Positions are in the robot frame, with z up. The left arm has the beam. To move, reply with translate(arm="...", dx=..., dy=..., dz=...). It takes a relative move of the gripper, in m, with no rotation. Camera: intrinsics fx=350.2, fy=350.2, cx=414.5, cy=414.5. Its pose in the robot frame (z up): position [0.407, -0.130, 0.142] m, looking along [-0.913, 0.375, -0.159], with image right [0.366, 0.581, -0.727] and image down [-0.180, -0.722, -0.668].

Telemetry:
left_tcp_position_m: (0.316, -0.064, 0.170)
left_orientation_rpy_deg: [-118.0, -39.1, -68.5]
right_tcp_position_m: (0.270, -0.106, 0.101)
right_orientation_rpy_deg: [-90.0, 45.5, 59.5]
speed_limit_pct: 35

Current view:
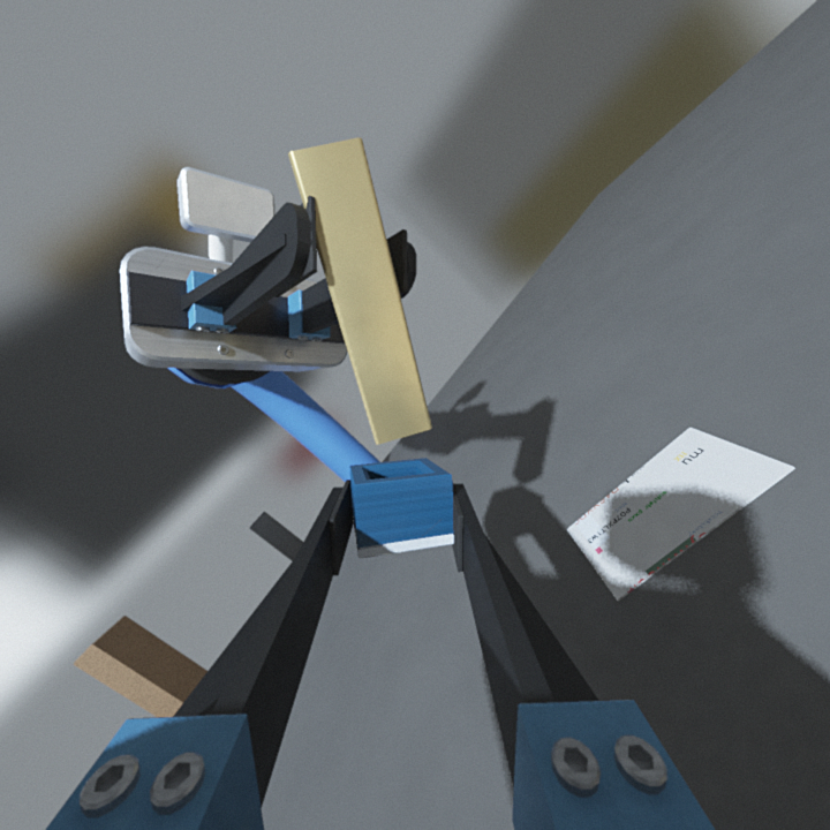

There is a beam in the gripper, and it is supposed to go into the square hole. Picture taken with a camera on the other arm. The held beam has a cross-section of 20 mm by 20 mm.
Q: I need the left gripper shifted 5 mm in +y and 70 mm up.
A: translate(arm="left", dx=0.000, dy=0.005, dz=0.070)
